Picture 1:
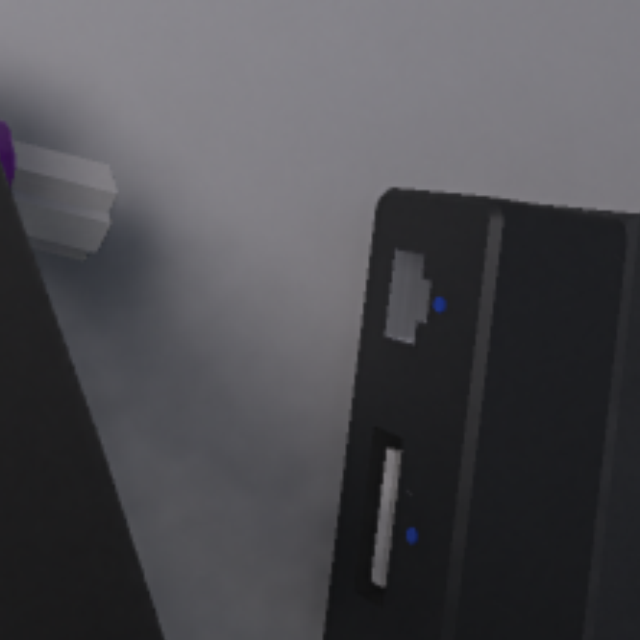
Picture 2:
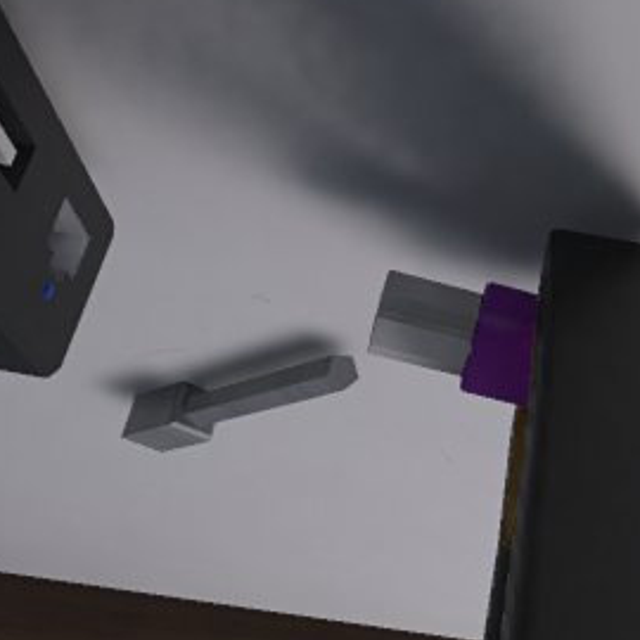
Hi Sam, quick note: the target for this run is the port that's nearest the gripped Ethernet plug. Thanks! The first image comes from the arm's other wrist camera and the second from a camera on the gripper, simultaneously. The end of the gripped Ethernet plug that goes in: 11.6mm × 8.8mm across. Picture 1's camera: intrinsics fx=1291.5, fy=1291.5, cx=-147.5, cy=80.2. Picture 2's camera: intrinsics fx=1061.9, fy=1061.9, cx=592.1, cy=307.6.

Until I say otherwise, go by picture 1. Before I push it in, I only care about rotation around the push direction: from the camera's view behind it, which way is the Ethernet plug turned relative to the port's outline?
Clockwise

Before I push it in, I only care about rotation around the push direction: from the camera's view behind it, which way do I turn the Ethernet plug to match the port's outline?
Counterclockwise

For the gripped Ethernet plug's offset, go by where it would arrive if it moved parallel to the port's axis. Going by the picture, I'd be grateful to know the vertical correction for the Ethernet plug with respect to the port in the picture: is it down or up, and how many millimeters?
Down, 5 mm

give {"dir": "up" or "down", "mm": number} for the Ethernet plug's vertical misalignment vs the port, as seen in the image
{"dir": "up", "mm": 5}

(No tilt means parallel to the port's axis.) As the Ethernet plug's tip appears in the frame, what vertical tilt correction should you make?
Tip tilted up
